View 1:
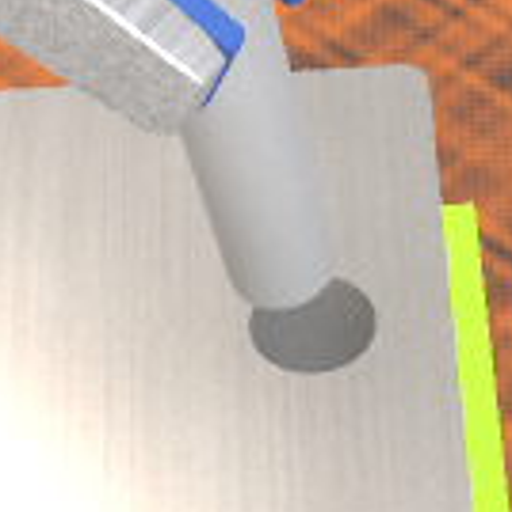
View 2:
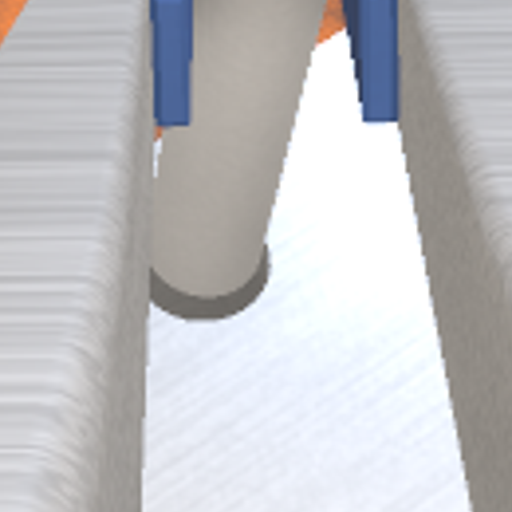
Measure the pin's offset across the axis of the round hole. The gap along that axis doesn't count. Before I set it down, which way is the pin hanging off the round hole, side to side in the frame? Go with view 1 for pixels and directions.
Left
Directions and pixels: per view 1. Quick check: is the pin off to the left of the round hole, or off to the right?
It's off to the left.
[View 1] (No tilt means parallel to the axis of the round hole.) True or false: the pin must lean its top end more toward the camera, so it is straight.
False
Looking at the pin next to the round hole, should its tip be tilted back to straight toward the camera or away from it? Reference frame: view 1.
Its tip should be tilted back toward the camera.
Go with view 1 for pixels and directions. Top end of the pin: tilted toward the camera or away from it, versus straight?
Toward
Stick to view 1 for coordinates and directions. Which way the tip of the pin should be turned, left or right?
It should be turned to the left.
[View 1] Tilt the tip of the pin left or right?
Left
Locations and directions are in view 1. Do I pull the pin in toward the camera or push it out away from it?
Pull it in toward the camera, 1.5 mm.
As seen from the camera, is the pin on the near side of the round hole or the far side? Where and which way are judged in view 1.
far
